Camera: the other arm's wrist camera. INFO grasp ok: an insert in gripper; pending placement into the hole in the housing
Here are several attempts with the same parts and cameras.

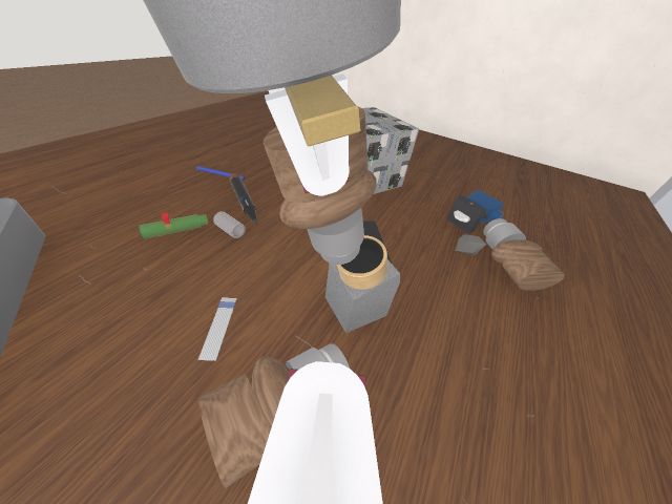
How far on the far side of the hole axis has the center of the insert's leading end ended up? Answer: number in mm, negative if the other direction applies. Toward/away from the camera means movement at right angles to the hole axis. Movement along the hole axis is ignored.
-1.1

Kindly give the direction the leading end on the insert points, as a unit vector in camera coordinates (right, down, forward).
[0.14, 0.63, 0.76]

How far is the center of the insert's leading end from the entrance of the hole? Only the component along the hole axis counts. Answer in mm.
12.3 mm

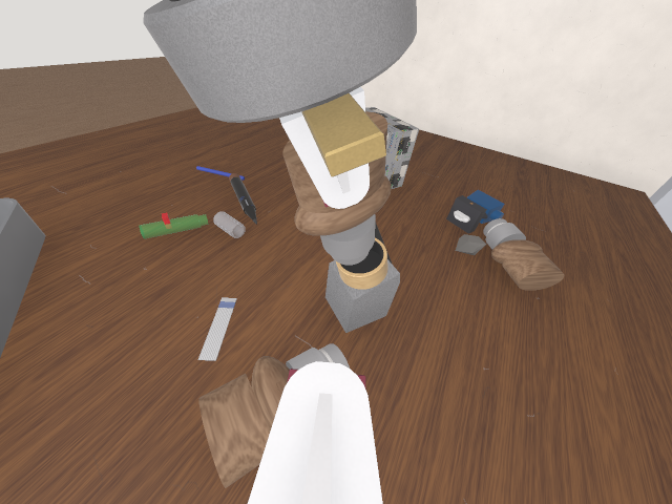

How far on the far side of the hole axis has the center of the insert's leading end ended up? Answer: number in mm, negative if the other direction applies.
-1.1

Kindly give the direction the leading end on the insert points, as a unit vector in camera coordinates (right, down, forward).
[0.11, 0.55, 0.83]

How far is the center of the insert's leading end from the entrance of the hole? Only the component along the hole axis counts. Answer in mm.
10.3 mm

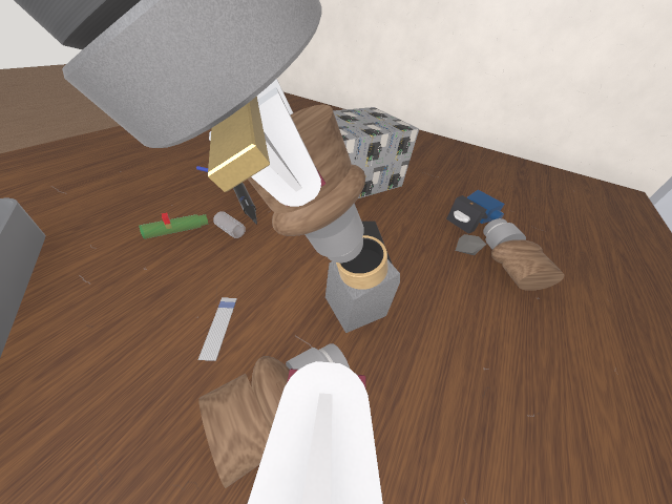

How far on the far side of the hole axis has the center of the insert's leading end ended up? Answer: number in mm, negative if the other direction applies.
-1.0

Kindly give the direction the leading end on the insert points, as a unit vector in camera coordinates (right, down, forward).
[0.33, 0.55, 0.77]

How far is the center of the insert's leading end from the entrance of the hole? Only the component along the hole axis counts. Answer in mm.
14.0 mm

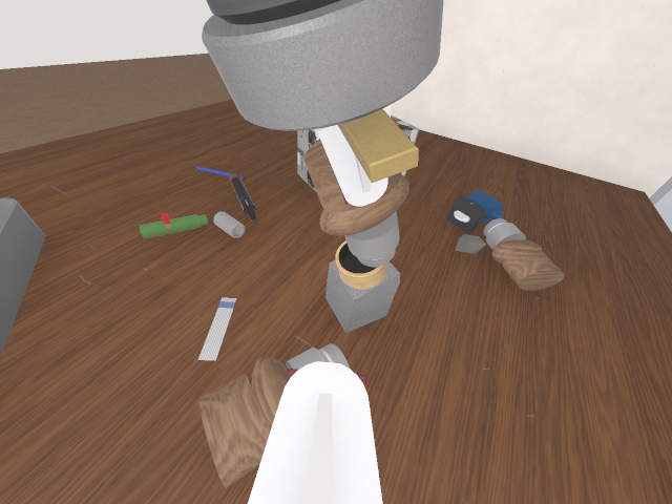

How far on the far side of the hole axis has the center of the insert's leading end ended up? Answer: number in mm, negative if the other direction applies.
-1.2

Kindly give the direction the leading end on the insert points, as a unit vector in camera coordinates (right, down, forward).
[0.25, 0.62, 0.75]

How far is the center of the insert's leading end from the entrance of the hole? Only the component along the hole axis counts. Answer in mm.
2.3 mm

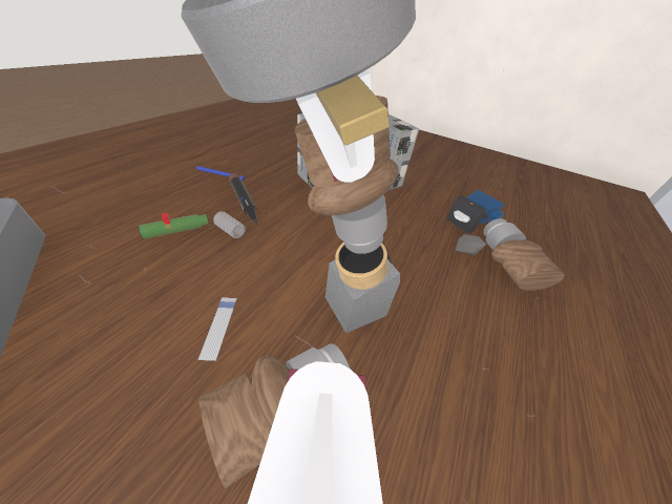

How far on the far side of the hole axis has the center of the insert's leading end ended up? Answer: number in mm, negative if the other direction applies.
5.2

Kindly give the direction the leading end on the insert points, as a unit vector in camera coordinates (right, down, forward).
[0.20, 0.67, 0.71]

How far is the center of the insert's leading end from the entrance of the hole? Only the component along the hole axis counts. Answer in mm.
9.3 mm

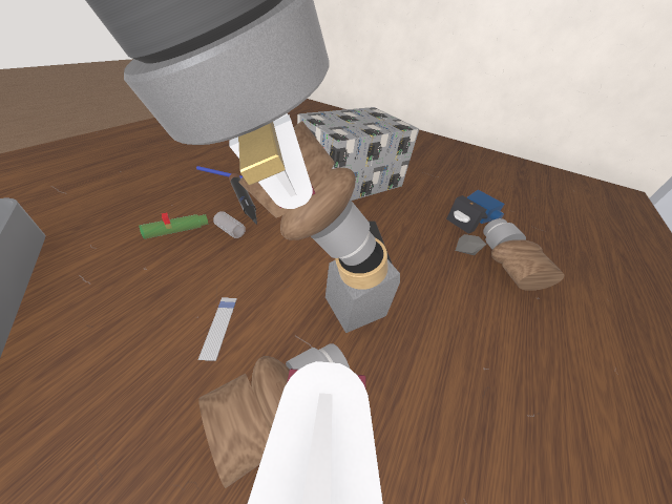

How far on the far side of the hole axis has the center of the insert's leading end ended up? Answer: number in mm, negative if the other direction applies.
-1.8

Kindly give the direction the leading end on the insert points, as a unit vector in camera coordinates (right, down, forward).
[0.62, 0.63, 0.47]

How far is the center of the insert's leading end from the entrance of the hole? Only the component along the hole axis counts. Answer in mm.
6.9 mm

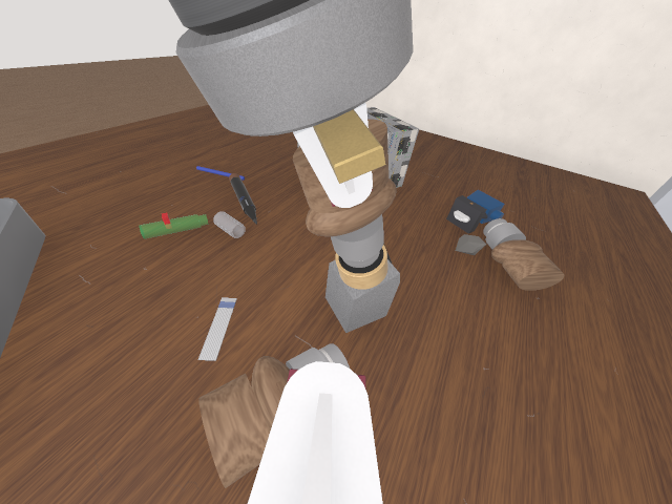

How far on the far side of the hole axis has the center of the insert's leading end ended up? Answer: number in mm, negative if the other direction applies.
0.0

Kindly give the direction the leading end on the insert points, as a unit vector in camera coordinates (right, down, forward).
[0.18, 0.61, 0.77]

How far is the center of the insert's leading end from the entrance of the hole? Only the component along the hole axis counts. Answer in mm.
2.4 mm

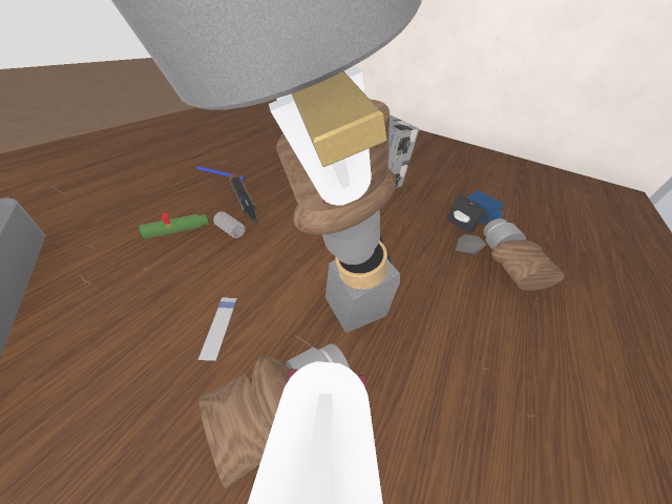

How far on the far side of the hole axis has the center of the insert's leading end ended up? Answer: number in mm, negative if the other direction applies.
-6.4

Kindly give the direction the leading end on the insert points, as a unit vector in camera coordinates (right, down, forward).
[0.15, 0.54, 0.83]

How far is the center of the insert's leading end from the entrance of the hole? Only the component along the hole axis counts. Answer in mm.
17.0 mm
